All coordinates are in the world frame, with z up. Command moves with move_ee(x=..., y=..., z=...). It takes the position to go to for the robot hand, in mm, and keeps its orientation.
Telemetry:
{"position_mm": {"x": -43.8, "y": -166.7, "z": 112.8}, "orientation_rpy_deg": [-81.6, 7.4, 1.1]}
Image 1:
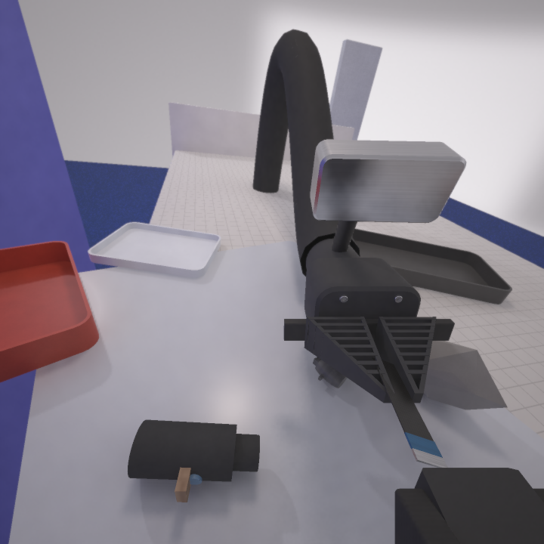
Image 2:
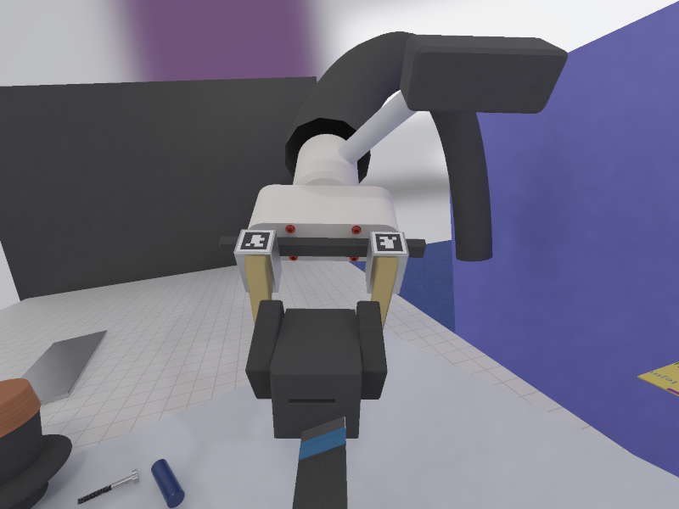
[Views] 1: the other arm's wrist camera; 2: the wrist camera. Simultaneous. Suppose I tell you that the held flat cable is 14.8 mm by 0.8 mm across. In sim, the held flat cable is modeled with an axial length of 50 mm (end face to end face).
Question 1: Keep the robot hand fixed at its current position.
move_ee(x=-43.8, y=-166.7, z=112.8)
